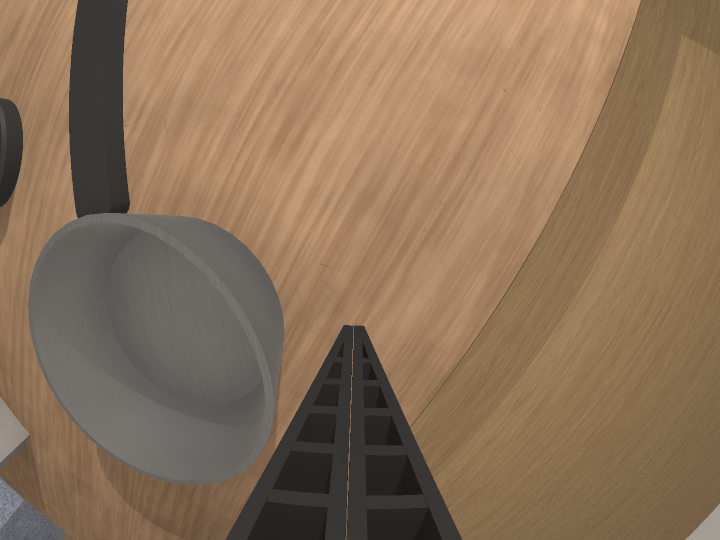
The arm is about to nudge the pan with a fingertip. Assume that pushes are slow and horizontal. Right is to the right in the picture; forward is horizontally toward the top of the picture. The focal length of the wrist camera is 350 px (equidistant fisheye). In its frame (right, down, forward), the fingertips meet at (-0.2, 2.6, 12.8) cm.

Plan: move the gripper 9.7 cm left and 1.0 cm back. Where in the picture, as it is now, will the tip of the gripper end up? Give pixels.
(134, 350)

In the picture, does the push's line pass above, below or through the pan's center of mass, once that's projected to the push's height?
Through it

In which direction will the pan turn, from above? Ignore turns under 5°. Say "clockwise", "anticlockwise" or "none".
none

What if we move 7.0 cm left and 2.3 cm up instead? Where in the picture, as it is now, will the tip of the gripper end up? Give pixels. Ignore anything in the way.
(153, 359)

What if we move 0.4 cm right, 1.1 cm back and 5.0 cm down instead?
(363, 318)

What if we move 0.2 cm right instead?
(357, 340)

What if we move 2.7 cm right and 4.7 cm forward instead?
(433, 213)

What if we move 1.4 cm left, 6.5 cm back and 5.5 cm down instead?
(331, 397)

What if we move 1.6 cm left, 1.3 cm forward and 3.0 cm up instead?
(294, 344)

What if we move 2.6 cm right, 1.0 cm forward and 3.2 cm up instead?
(444, 356)

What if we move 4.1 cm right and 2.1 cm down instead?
(448, 318)
